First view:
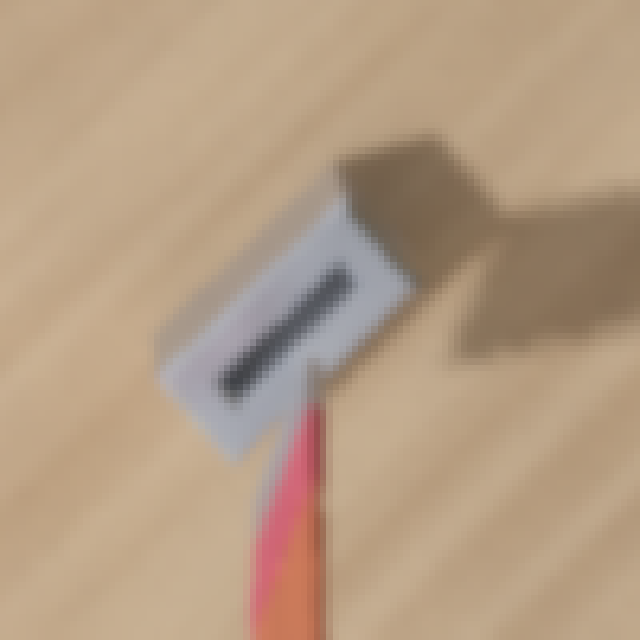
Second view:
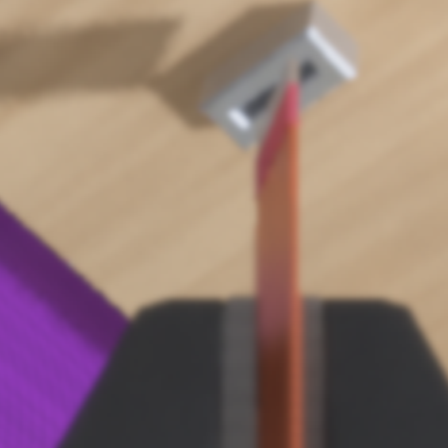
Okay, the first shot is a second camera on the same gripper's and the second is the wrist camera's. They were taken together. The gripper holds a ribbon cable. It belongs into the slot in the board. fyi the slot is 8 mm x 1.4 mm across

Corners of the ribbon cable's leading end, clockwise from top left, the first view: x=307, y=357, x=323, y=363, x=268, y=510, x=252, y=504
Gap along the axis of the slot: 4.4 mm
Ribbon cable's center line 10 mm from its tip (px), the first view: x=288, y=557
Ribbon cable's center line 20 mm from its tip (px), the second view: x=276, y=238
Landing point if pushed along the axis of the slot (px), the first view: x=280, y=390
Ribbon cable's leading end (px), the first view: x=288, y=433
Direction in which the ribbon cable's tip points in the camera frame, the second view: [-0.02, -0.47, 0.88]
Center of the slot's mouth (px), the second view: x=276, y=93
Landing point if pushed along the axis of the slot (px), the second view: x=282, y=67
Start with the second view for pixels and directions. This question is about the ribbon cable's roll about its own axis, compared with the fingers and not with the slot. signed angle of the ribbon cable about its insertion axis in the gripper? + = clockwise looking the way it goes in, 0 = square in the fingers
+21°
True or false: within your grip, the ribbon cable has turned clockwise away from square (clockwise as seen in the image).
True
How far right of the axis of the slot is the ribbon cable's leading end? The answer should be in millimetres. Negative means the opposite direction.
0.1
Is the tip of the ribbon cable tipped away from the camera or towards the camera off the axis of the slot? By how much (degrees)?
4 degrees away
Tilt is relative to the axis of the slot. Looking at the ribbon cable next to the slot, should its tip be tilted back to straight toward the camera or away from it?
Its tip should be tilted back toward the camera.
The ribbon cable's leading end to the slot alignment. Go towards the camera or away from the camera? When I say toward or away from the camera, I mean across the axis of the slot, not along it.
Away
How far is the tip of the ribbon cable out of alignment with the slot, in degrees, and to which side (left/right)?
4 degrees, left
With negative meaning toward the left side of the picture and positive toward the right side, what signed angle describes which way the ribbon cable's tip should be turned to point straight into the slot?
+4°
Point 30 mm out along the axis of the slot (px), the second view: x=237, y=332
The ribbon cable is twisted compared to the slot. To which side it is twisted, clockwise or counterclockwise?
Counterclockwise
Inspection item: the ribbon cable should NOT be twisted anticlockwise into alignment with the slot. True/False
True
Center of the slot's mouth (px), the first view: x=290, y=334
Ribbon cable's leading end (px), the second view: x=277, y=96
